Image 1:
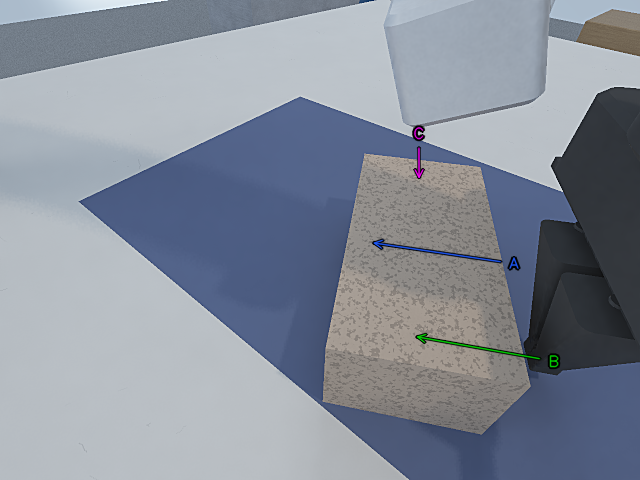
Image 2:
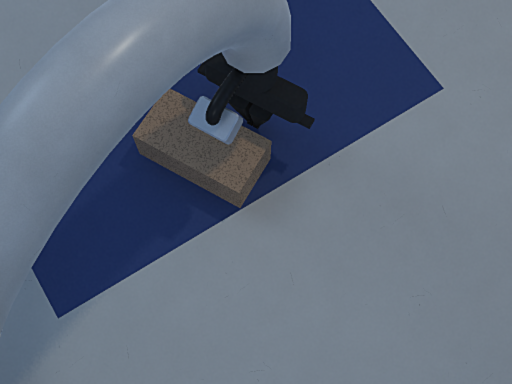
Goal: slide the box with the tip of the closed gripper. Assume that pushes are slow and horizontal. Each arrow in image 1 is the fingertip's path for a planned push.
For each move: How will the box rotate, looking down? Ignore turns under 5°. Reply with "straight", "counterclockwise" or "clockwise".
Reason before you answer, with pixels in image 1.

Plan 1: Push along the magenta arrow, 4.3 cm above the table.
Center of mass: (412, 268)
Path: (418, 147) to (419, 177)
The line of the push goes through the center of mass.
That leaves almost no lever to turn it.
Answer: straight
